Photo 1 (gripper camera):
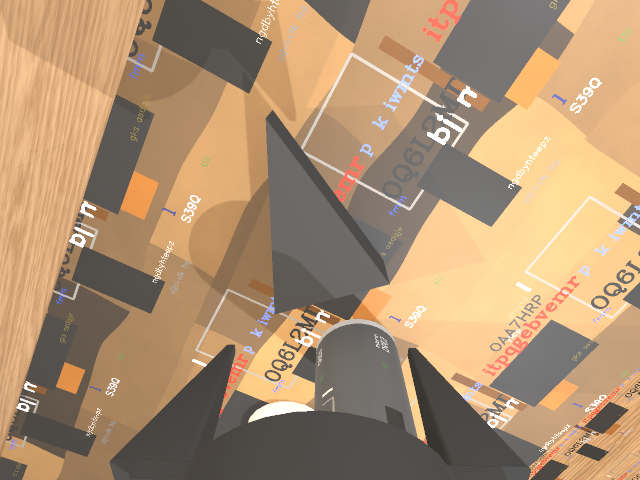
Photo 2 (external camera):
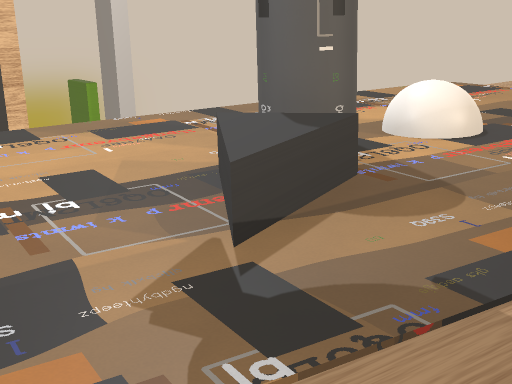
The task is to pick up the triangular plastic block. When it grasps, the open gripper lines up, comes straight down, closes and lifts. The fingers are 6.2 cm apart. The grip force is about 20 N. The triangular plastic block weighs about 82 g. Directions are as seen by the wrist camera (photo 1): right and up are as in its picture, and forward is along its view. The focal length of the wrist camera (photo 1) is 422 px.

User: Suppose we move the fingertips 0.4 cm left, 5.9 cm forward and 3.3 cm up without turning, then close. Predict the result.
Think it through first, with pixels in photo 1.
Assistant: Open fingertips: (250, 251) and (374, 253)
Their height above the table: 3.4 cm
Way in: clear.
Between the pads: nothing. They close 0.6 cm short of it.
Answer: The fingers miss it, and close on air.

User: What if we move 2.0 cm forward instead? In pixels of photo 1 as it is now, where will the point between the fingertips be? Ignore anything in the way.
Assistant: (321, 337)

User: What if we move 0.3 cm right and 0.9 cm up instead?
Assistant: (329, 325)
